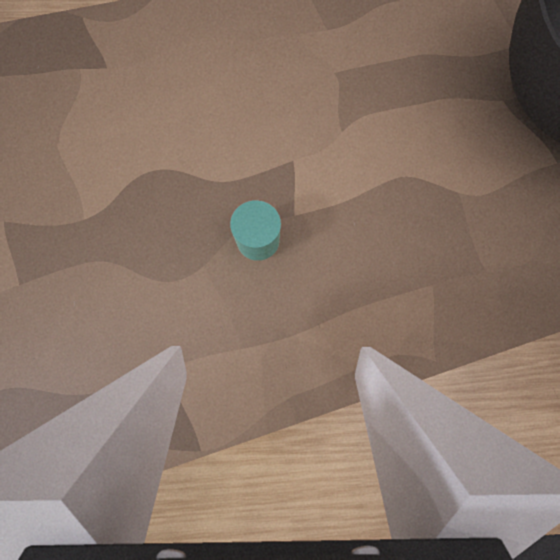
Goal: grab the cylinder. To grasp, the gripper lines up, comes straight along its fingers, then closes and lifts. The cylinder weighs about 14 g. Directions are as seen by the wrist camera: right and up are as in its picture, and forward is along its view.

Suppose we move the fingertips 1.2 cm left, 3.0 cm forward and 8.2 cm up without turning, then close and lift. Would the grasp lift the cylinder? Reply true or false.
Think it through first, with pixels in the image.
Open fingertips: (182, 186) and (318, 189)
Their height above the table: 3.4 cm
Way in: clear.
Between the pads: nothing. They close 0.3 cm short of it.
Answer: false

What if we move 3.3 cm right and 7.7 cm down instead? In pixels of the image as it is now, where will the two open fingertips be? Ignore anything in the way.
(265, 546) and (436, 543)

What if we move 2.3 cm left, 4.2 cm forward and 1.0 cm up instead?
(171, 320) and (296, 321)

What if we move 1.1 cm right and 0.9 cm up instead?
(211, 338) and (384, 339)
